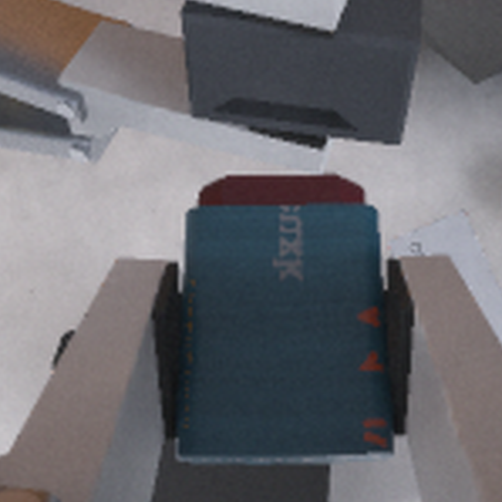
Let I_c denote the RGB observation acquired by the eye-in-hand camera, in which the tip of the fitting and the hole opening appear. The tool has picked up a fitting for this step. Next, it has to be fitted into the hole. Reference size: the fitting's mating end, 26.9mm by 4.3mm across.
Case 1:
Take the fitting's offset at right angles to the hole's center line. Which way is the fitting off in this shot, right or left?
It's off to the right.
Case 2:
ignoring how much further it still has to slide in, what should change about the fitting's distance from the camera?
make it farther
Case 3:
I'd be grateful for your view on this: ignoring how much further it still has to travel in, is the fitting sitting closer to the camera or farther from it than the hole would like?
closer
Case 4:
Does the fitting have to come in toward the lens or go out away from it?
out
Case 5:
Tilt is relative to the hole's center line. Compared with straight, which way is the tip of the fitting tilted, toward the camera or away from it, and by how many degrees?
Toward the camera, 9°
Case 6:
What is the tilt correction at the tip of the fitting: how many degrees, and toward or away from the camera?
9° away from the camera
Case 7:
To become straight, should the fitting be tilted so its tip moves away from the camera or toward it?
It should be tilted so its tip moves away from the camera.
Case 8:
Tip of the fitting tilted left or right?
Left
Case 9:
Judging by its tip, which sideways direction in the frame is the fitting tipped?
Left
